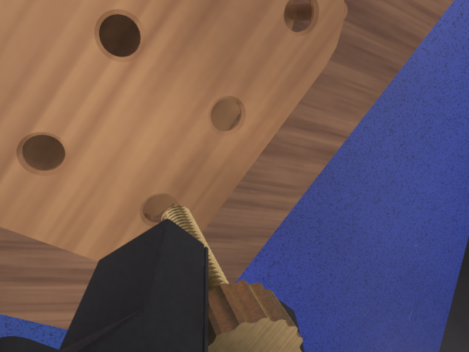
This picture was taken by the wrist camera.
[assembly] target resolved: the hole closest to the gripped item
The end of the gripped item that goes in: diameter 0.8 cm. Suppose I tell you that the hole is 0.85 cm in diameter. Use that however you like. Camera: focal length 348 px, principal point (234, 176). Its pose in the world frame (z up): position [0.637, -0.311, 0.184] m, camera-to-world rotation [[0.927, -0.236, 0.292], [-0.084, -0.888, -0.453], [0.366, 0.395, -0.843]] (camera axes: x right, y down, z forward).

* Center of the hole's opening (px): (159, 210)
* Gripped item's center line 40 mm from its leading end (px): (235, 348)
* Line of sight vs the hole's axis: 31 degrees
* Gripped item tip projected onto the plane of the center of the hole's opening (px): (170, 204)
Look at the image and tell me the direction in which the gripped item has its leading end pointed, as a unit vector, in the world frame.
[0.00, 0.00, -1.00]
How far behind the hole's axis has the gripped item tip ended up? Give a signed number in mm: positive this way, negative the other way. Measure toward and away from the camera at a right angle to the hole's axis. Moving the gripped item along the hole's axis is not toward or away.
-0.4
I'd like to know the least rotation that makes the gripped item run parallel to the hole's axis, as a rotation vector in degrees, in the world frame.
[0, 0, 0]
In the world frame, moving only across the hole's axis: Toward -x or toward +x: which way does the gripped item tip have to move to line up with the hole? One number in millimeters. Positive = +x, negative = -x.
-3.0
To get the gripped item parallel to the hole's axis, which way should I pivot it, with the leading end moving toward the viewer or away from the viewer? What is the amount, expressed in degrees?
0 degrees
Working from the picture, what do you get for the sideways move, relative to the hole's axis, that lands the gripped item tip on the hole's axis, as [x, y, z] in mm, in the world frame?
[-3.0, -0.9, 0.0]
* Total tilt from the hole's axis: 0 degrees
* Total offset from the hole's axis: 3.2 mm
